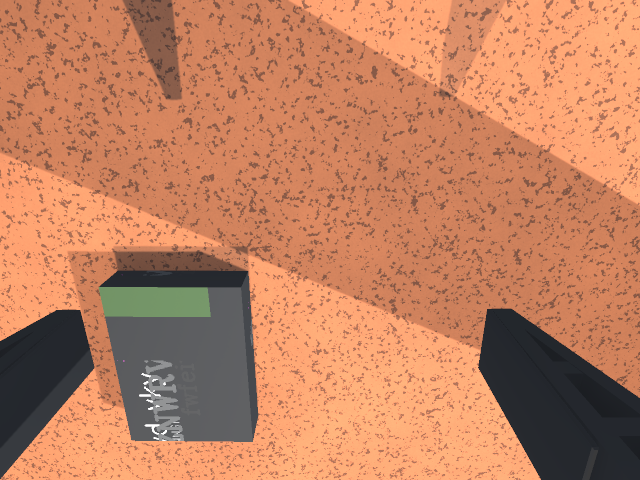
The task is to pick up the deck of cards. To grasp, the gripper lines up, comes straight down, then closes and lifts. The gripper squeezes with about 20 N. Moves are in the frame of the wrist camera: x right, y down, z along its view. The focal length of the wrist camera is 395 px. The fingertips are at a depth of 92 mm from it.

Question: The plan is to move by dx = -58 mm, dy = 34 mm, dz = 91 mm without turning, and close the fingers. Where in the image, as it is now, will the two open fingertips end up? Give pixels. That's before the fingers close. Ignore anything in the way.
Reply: (79, 362) and (276, 362)

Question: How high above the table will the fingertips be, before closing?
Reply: 7 mm

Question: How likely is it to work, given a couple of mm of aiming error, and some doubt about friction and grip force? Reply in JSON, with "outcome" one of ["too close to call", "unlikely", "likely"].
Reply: {"outcome": "likely"}
